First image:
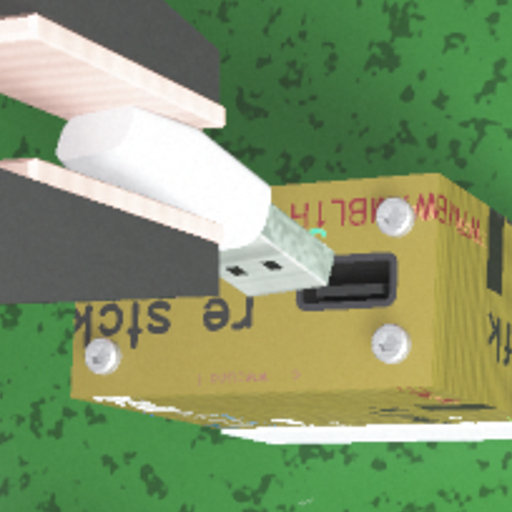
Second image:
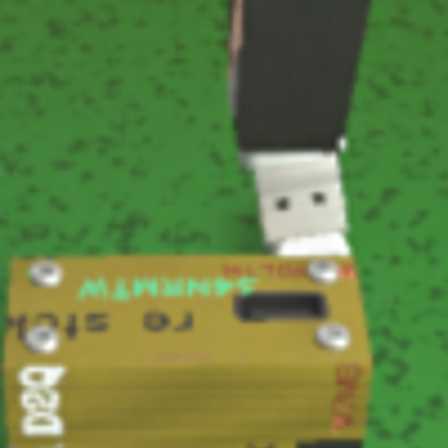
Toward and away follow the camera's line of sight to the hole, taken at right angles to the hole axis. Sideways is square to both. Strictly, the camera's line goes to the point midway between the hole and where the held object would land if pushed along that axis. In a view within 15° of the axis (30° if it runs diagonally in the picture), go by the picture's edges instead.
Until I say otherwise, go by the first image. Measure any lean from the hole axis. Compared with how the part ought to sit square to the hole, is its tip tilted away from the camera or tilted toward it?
Toward it
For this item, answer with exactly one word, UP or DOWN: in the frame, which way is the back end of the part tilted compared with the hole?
UP
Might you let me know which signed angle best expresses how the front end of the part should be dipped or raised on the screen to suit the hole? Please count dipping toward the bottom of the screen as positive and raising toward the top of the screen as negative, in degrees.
-11°
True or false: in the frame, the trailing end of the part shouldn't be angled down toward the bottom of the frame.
False
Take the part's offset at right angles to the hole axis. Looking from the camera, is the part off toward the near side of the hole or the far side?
Near side
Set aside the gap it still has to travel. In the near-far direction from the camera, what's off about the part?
It's too near the camera.
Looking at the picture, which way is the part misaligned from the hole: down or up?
Down
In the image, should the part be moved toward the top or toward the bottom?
Top
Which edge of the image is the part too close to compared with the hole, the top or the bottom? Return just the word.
bottom
